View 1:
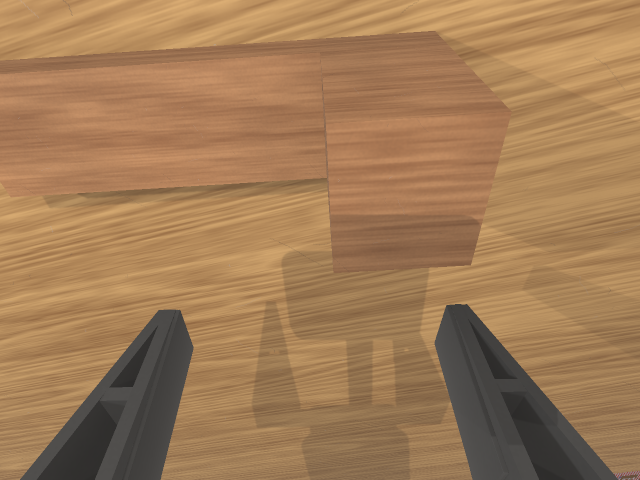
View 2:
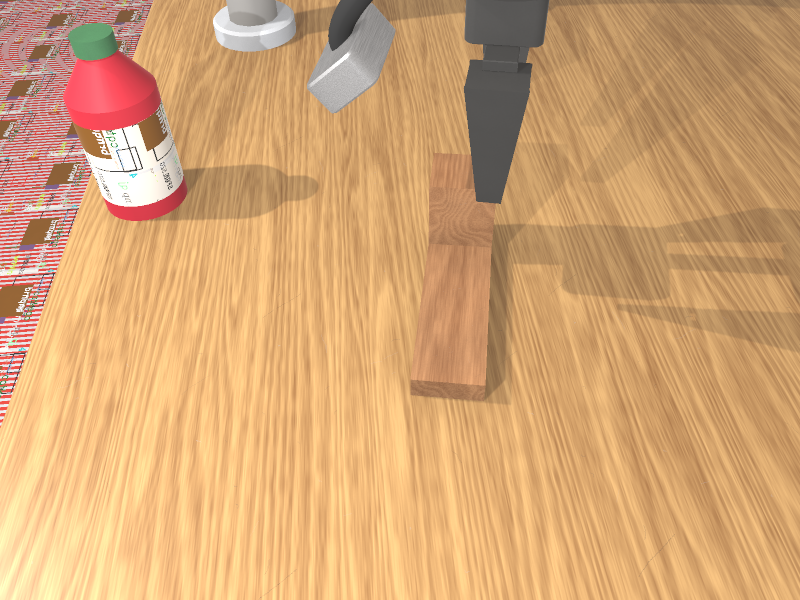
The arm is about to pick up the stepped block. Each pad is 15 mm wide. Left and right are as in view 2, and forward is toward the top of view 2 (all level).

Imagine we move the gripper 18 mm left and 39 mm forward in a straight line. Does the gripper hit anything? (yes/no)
no
